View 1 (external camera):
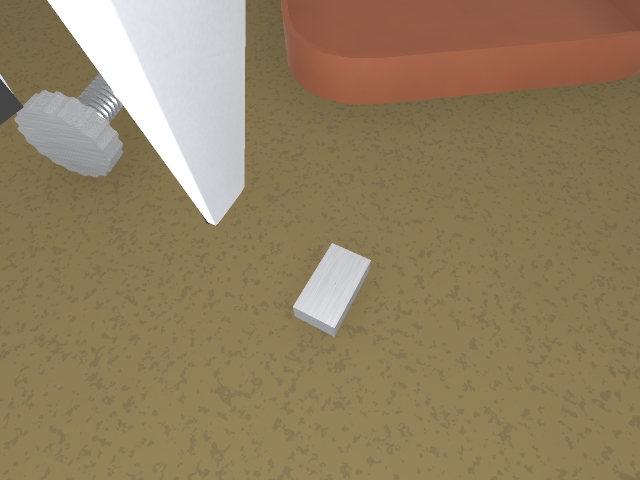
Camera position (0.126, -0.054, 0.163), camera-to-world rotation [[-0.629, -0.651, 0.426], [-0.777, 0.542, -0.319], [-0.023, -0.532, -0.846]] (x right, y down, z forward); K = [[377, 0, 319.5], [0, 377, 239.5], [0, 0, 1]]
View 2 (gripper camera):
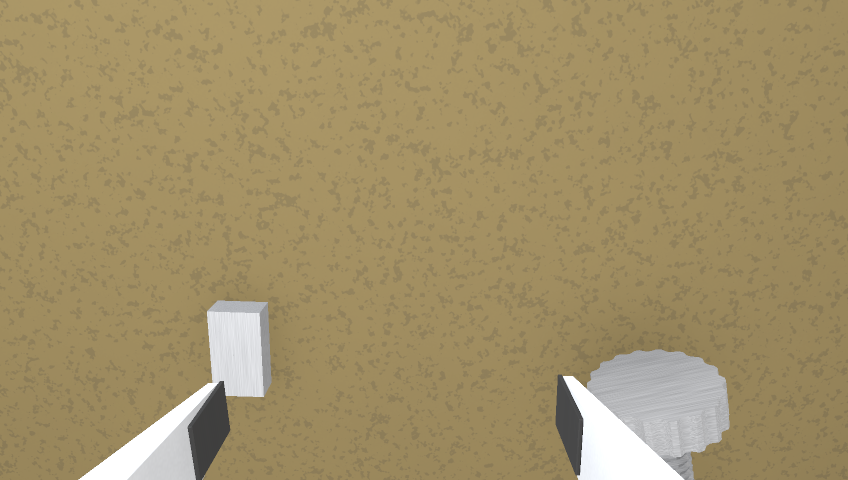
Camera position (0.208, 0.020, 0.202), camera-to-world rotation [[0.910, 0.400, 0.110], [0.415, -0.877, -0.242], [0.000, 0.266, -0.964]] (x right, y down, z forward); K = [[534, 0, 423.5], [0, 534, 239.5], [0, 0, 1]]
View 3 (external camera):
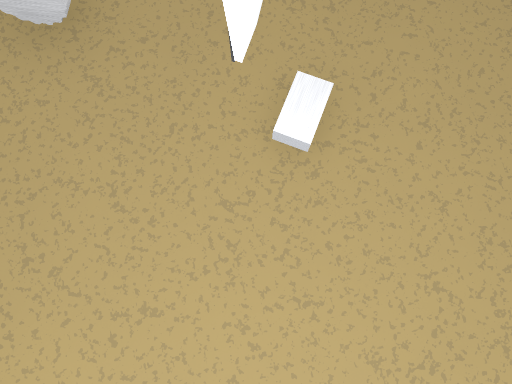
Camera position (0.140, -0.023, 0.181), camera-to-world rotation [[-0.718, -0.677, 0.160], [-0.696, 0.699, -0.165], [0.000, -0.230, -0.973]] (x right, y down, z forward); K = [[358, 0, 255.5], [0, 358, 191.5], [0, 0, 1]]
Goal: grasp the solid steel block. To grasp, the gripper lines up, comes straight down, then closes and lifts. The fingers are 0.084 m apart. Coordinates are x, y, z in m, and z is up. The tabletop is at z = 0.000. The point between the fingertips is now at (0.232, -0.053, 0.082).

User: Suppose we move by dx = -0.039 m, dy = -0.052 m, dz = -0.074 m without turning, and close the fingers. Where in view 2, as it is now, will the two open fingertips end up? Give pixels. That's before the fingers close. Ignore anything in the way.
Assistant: (158, 369) and (366, 365)

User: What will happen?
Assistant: It's held firmly, and lifts cleanly.

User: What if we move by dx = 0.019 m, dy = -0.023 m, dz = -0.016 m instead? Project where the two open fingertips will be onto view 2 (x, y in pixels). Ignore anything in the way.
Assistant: (281, 459) and (563, 454)
